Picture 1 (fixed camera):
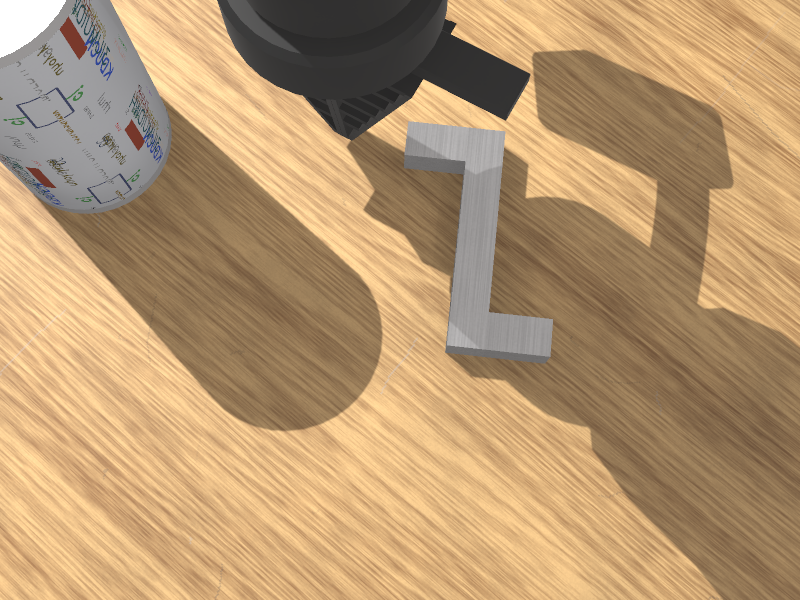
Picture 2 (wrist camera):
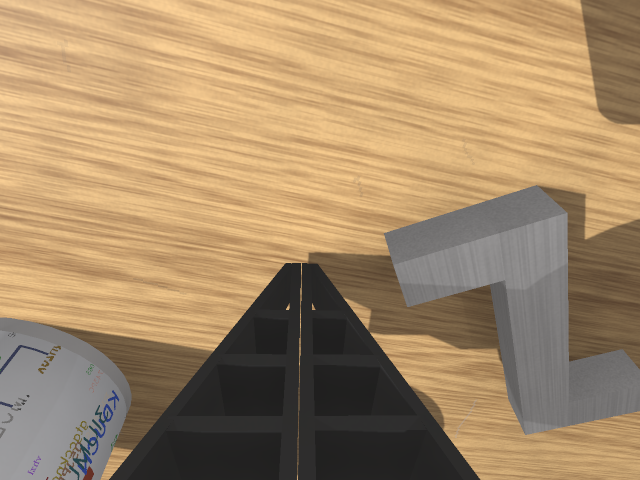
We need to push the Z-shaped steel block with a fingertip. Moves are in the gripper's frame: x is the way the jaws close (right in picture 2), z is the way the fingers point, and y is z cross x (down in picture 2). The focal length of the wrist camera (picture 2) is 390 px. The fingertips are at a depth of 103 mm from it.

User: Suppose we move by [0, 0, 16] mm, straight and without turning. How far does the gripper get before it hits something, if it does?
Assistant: About 7 mm

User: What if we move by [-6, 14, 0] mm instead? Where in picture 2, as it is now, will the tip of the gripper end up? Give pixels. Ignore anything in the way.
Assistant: [278, 316]

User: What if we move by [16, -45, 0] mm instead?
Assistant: [382, 109]

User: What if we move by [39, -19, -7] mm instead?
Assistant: [473, 234]
